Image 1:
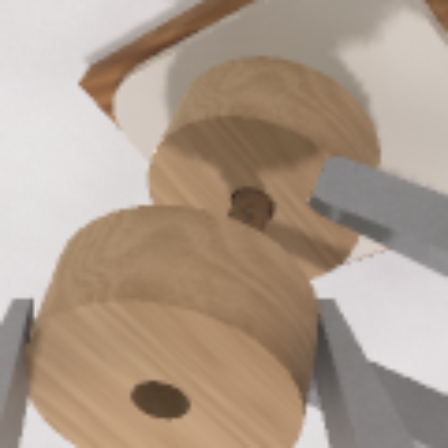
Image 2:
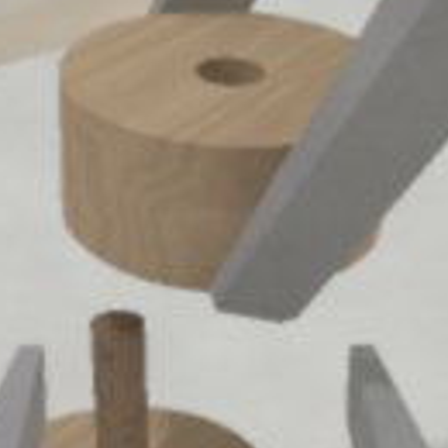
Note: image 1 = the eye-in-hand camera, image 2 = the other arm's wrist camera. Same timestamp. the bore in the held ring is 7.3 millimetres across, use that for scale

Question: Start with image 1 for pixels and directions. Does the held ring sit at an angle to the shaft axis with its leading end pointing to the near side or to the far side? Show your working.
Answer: If it were straight, the held ring would be seen about 51° from end-on
It's seen about 49° from end-on
Its rear end leans 51 - 49 = 2° to the near side, so its leading end points to the far side
Answer: far side
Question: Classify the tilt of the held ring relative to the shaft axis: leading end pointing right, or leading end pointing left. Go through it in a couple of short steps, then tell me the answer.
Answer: Leading end at [186, 303]
10 mm back along its center line: [170, 362]
If it were straight, that would be at [161, 361]
The difference has a component of 8.5 px right
At about 8.07 px/mm, that's 8.5 / 8.07 = 1.1 mm
Its rear end leans asin(1.1 / 10) = 6° that way, so its leading end points left
Answer: left
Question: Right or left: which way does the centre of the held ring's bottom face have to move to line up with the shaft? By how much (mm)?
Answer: 3.4 mm right
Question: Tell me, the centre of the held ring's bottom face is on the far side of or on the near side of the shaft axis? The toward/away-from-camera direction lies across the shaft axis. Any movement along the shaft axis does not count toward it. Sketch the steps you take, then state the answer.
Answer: Image 1: leading end at [186, 303], shaft at [213, 302]
Image 2: leading end at [221, 210], shaft at [117, 322]
Let g be the gap along the axis, d the offset away from image 1's camera, and s the offset to the right in image 1
s ≈ -3.4 mm
In image 1 it looks 1.6 mm out along the axis: 0.77 g + 0.64 d + 0.01 s = 1.6
In image 2 it looks 11.9 mm across the axis (right is positive): -1.0 d - 0.05 s = 11.9
Solving: g = 11.9 mm, d = -11.7 mm
Answer: near side
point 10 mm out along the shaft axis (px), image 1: [193, 353]
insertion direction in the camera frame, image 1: [0.32, -0.73, 0.60]
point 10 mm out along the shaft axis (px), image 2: [114, 239]
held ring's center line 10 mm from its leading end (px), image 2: [226, 125]
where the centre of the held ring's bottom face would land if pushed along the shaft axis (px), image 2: [221, 306]
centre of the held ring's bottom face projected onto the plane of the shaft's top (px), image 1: [212, 242]
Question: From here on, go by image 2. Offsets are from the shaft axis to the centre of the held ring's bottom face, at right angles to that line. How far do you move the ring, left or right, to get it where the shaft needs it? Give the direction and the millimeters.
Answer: 11.7 mm left
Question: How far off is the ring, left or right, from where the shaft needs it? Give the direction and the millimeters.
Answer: 11.7 mm right
